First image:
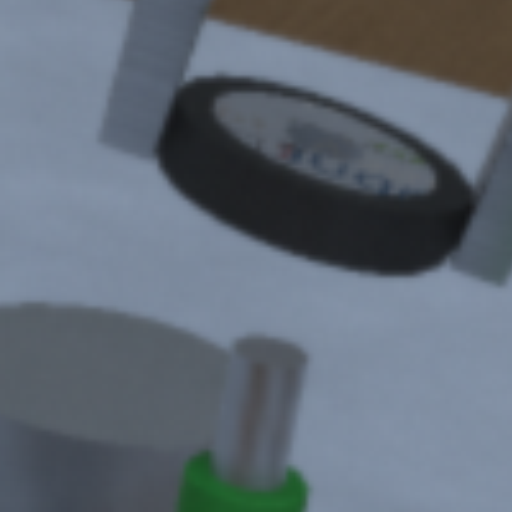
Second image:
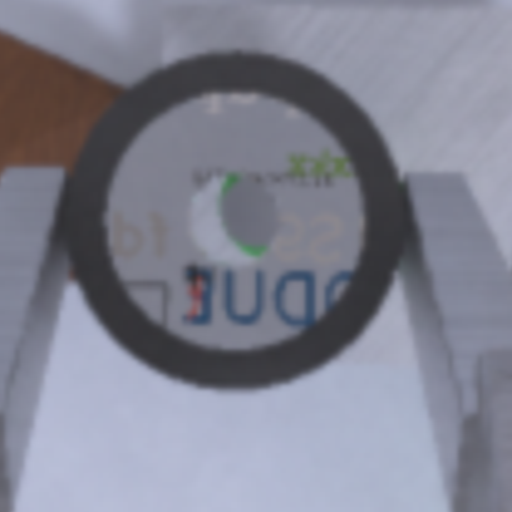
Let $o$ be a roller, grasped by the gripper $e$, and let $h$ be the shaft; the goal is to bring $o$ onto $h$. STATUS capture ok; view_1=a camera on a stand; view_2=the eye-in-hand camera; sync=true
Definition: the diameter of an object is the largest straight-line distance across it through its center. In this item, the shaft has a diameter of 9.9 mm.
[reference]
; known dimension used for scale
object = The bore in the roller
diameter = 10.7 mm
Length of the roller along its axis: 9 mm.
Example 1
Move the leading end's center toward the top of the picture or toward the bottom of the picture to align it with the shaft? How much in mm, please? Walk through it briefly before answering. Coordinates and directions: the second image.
Leading end at x=235, y=219, shaft at x=256, y=211
Gap along the axis ≈ 20.1 mm
Pushed straight on, it lands at x=258, y=211
Its miss has a component of 0.1 px toward the top of the picture
Scale that way ≈ 7.32 px/mm
Offset = 0.1 / 7.32 = 0.0 mm
Final answer: 0.0 mm
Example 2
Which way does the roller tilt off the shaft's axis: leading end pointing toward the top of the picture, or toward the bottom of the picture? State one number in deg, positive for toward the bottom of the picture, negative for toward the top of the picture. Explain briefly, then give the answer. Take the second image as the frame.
Leading end at x=235, y=219
10 mm back along its center line: x=235, y=221
If it were straight, that would be at x=221, y=223
The difference has a component of 2.7 px toward the top of the picture
At about 8.73 px/mm, that's 2.7 / 8.73 = 0.3 mm
Its back end leans asin(0.3 / 10) = 2° that way, so its leading end points toward the bottom of the picture
Final answer: 2
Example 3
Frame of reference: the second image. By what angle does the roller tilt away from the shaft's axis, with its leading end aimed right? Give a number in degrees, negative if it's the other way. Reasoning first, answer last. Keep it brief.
Leading end at x=235, y=219
10 mm back along its center line: x=235, y=221
If it were straight, that would be at x=221, y=223
The difference has a component of 13.4 px right
At about 8.63 px/mm, that's 13.4 / 8.63 = 1.6 mm
Its back end leans asin(1.6 / 10) = 9° that way, so its leading end points left
Final answer: -9
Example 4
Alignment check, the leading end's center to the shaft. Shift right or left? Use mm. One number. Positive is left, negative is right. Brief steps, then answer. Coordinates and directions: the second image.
Leading end at x=235, y=219, shaft at x=256, y=211
Gap along the axis ≈ 20.1 mm
Pushed straight on, it lands at x=258, y=211
Its miss has a component of 2.2 px right
Scale that way ≈ 7.26 px/mm
Offset = 2.2 / 7.26 = 0.3 mm
Final answer: 0.3
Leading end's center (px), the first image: x=300, y=207
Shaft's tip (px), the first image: x=270, y=351
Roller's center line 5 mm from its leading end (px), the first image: x=313, y=172
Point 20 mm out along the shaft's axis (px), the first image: x=298, y=207
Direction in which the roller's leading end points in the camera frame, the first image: [-0.30, 0.91, 0.29]
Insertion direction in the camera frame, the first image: [-0.15, 0.94, 0.31]
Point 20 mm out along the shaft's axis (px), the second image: x=232, y=219
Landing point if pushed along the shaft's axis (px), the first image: x=273, y=352
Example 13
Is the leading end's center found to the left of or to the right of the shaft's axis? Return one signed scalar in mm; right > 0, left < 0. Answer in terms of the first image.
0.3
